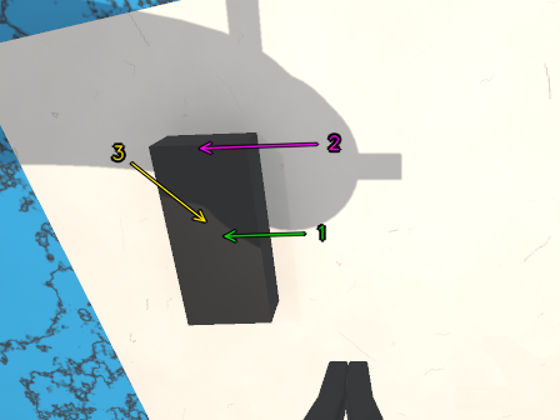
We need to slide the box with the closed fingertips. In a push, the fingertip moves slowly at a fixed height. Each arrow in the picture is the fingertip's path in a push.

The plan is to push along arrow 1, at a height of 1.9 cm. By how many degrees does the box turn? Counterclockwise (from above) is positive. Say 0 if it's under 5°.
0
